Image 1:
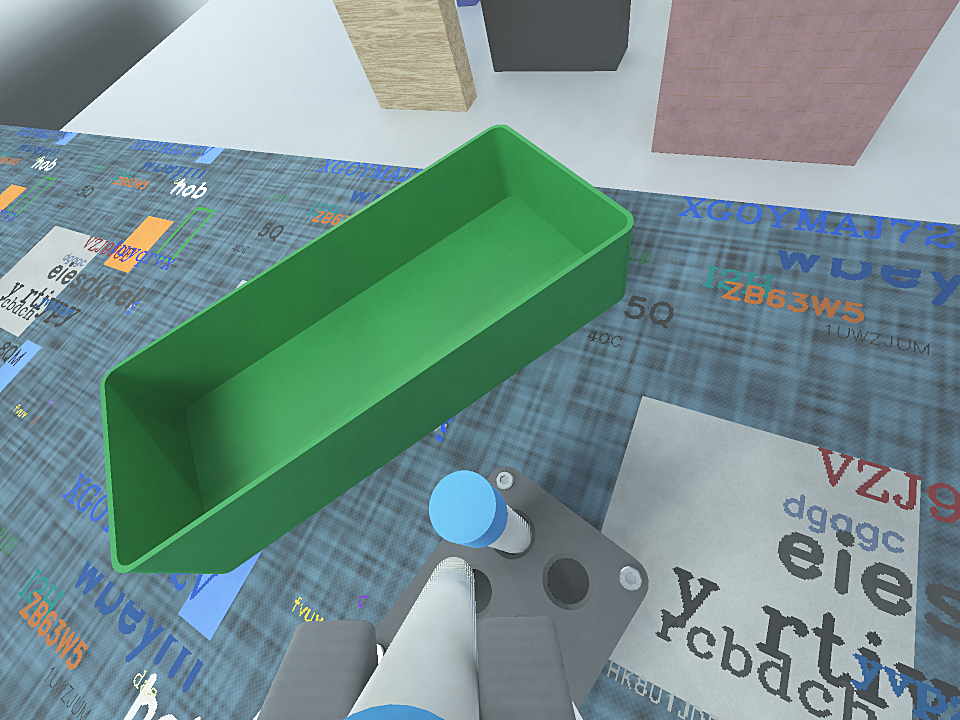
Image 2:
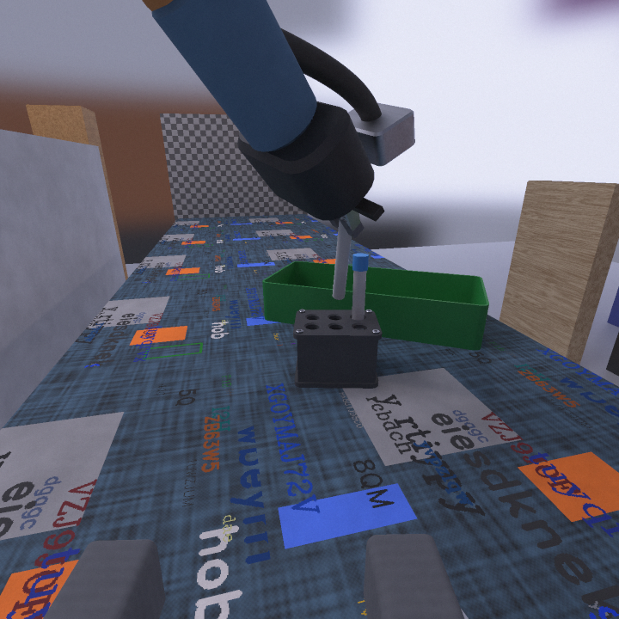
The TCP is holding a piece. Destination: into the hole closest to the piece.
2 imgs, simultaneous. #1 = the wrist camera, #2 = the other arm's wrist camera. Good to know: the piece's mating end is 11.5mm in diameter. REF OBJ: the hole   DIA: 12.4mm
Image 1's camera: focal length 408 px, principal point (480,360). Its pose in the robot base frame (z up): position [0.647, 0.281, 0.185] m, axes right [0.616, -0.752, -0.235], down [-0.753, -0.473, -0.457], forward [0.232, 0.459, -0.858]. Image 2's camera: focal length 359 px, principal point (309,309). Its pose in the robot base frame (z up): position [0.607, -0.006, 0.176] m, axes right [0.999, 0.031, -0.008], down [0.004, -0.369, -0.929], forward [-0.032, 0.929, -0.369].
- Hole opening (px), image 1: (471,591)
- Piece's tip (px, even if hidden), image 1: (453,579)
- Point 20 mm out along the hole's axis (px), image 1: (452,593)
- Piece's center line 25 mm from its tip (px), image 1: (448,599)
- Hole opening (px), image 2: (335,316)
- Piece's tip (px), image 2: (338,296)
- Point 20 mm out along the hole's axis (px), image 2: (335,296)
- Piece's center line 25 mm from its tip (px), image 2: (340,273)
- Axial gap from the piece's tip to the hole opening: 20 mm
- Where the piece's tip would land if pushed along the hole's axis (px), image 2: (338,316)
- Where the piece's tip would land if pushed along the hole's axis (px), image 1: (471,579)

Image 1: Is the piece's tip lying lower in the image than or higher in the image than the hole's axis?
Higher

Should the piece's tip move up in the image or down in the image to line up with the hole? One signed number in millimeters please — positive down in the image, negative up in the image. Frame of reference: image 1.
3

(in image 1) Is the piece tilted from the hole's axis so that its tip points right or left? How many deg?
14.6° left

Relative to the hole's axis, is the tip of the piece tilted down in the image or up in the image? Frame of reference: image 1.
Up
